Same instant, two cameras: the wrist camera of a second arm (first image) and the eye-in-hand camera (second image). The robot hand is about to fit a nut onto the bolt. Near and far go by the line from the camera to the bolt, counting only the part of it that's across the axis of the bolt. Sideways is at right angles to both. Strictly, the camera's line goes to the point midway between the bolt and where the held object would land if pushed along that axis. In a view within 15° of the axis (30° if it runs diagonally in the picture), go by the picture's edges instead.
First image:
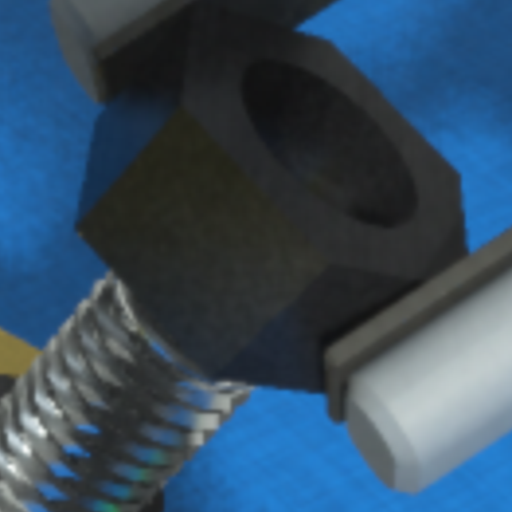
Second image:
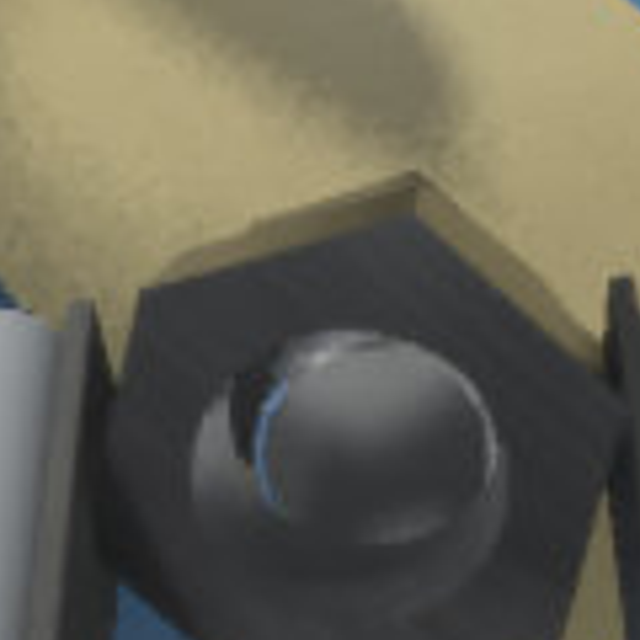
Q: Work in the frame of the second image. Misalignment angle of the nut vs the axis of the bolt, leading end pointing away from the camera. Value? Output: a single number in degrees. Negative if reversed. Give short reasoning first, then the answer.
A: If it were straight, the nut would be seen about 15° from end-on
It's seen about 15° from end-on
Its tail end leans 15 - 15 = 0°
Final answer: 0
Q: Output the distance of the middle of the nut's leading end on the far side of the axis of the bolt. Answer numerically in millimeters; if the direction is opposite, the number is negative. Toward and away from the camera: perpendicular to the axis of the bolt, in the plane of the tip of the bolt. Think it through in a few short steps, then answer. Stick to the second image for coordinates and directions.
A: The second image: leading end at (366, 417), bolt at (375, 456)
The first image: leading end at (218, 257), bolt at (199, 309)
Let g be the gap along the axis, d the offset away from the second image's camera, and s the offset to the right in the second image
s ≈ -0.9 mm
In the second image it looks -3.0 mm out along the axis: 0.28 g + 0.96 d + 0.01 s = -3.0
In the first image it looks 5.1 mm out along the axis: 0.86 g + 0.45 d + 0.24 s = 5.1
Solving: g = 9.2 mm, d = -5.8 mm
Final answer: -5.8
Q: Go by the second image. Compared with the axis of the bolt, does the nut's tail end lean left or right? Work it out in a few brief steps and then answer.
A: Leading end at (366, 417)
10 mm back along its center line: (357, 453)
If it were straight, that would be at (364, 453)
The difference has a component of 6.8 px left
At about 14.67 px/mm, that's 6.8 / 14.67 = 0.5 mm
Its tail end leans asin(0.5 / 10) = 3° that way, so its leading end points right
Final answer: left
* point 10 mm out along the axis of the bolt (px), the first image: (256, 245)
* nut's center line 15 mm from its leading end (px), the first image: (316, 155)
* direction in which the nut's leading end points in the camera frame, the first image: [-0.51, 0.62, 0.60]
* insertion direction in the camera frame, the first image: [-0.49, 0.66, 0.57]
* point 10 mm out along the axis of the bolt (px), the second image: (373, 493)
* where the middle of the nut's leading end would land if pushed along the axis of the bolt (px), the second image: (368, 387)
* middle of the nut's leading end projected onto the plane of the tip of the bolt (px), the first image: (165, 317)
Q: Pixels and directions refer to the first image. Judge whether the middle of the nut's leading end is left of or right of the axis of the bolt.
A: left
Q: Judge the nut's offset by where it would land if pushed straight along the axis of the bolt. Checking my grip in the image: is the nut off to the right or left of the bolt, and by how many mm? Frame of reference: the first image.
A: Left, 2.1 mm
